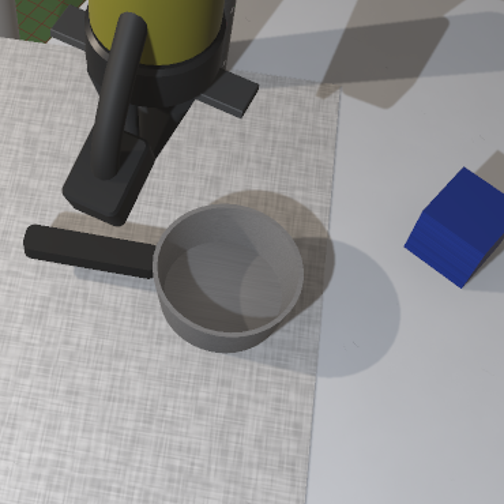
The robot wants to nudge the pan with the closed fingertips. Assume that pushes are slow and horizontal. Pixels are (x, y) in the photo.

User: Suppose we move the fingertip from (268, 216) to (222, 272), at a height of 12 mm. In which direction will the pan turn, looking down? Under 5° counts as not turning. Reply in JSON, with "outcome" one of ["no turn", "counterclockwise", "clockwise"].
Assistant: {"outcome": "no turn"}
